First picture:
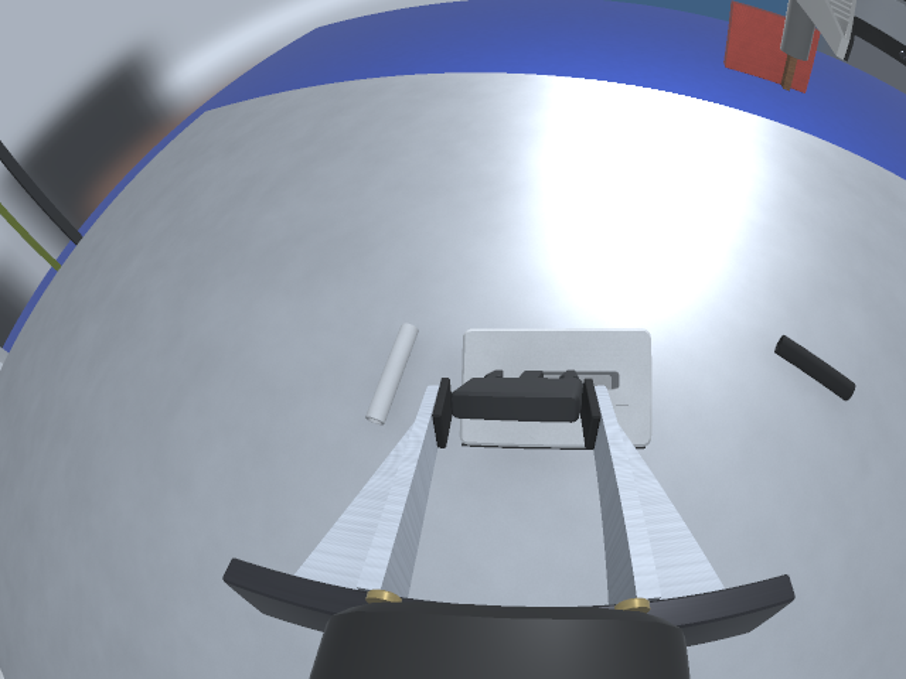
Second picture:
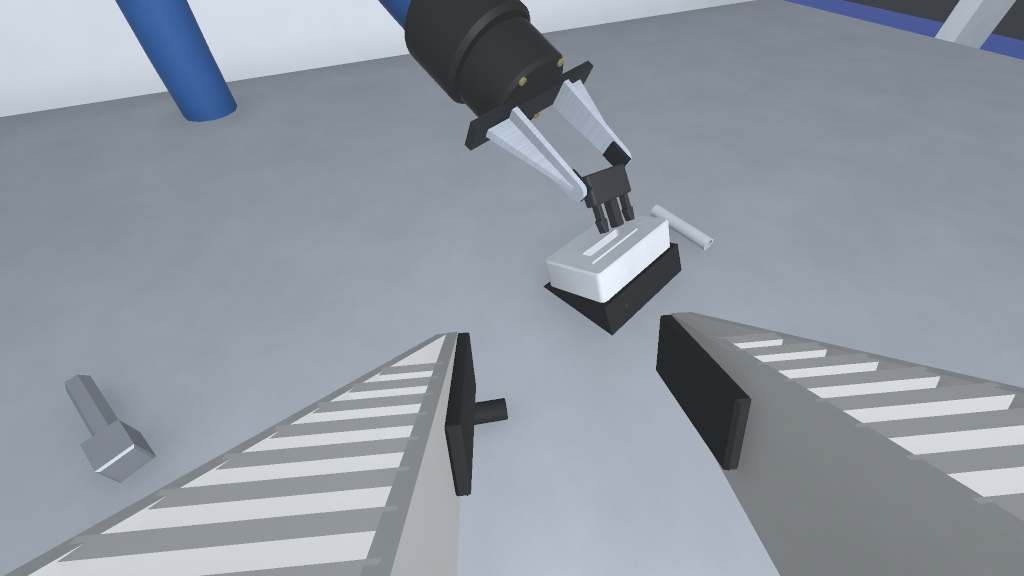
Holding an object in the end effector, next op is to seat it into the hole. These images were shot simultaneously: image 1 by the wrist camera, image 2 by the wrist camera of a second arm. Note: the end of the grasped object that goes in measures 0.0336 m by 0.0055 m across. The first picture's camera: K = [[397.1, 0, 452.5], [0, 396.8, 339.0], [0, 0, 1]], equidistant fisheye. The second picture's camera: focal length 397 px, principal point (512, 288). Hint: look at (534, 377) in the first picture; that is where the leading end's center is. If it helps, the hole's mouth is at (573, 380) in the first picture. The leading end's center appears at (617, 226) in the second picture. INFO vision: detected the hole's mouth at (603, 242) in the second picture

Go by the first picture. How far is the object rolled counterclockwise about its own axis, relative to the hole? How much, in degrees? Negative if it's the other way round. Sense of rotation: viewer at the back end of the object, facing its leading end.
+1

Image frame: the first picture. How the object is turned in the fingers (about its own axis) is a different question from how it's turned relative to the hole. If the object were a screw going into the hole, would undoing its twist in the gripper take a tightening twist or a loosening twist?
It would take a tightening twist of 3 degrees.

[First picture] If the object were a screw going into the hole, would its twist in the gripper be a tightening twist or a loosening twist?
It would be a loosening twist of 3 degrees.

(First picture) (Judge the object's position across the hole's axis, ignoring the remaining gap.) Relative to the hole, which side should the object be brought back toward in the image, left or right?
Right

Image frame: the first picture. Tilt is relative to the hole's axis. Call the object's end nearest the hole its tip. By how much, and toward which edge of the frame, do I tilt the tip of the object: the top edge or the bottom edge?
17° toward the bottom edge

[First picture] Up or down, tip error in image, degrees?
Up 17°

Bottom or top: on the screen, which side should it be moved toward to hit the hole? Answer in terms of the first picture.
bottom

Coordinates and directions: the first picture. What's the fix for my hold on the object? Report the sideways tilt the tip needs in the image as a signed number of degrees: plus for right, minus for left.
-9°

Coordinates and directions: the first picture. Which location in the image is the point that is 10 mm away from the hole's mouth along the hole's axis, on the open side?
(575, 378)

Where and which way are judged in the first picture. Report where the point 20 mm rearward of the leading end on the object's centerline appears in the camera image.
(523, 392)

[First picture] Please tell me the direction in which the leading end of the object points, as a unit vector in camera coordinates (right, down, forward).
[0.37, -0.14, 0.92]

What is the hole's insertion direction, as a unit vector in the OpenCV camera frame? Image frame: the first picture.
[0.22, 0.17, 0.96]

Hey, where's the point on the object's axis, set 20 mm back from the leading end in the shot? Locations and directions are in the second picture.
(608, 196)

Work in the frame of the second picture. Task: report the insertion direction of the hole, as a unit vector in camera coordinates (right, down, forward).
[0.26, 0.82, 0.50]

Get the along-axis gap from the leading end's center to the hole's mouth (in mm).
4

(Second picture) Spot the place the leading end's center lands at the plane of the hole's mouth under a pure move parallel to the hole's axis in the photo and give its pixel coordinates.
(618, 231)

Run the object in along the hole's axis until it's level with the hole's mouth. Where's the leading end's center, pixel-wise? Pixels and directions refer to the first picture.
(534, 378)

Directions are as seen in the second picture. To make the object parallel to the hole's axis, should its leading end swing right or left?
left

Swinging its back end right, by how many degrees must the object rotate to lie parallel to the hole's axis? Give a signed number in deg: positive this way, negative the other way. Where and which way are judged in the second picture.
+8

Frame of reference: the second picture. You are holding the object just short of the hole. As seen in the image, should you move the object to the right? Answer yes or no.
No
